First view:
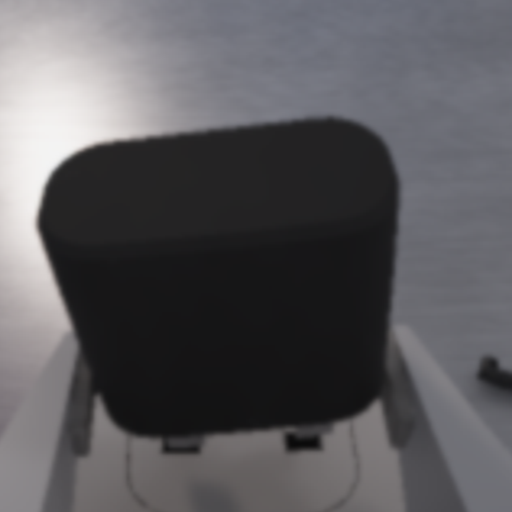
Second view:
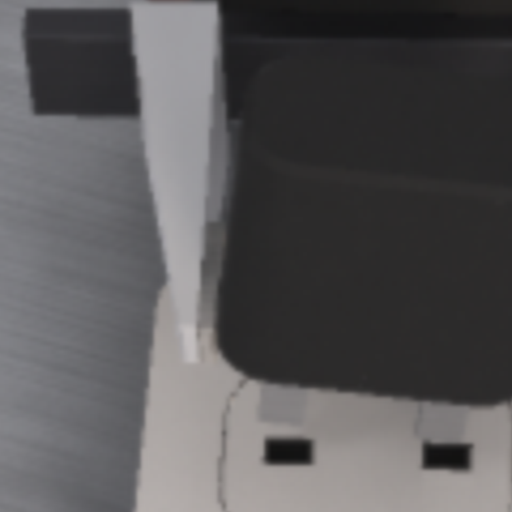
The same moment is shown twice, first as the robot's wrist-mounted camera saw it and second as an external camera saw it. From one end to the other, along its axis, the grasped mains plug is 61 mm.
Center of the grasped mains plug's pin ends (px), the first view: (250, 434)
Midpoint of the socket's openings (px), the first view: (242, 443)
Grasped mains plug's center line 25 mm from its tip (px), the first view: (239, 354)
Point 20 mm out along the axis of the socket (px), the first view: (249, 379)
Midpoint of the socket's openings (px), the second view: (367, 453)
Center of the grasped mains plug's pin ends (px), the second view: (359, 424)
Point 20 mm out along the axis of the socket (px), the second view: (364, 367)
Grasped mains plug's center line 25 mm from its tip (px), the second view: (380, 307)
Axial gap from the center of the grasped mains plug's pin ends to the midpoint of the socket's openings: 5.1 mm
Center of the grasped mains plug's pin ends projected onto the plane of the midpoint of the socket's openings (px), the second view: (360, 446)
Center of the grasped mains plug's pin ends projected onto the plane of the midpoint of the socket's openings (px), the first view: (248, 448)
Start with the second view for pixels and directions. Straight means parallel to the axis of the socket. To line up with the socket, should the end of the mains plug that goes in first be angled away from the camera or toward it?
away
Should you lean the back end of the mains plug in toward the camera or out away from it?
toward
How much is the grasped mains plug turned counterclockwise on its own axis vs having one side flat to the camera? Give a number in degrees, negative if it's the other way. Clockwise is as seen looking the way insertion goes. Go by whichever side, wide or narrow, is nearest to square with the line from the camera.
5
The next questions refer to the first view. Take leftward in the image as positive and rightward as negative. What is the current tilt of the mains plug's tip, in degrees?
-7°
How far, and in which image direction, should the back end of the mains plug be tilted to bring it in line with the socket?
7° to the right
